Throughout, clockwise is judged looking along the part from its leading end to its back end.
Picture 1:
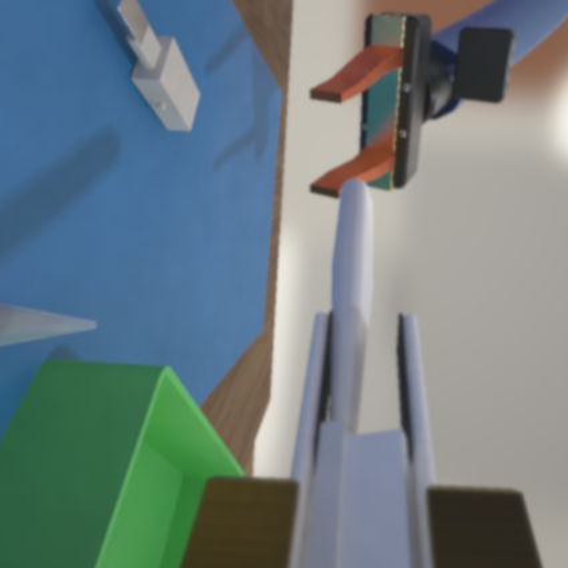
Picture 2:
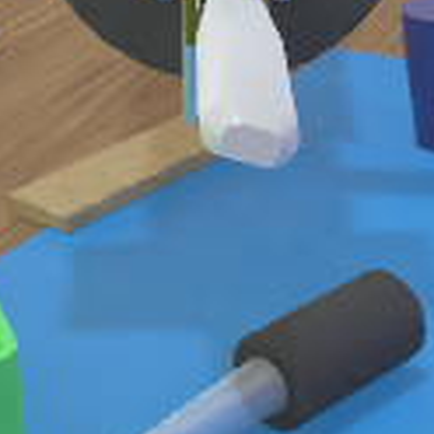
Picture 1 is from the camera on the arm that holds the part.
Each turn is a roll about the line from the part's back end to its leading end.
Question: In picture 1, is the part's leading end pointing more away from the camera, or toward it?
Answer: Away
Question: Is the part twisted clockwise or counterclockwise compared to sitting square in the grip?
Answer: Clockwise
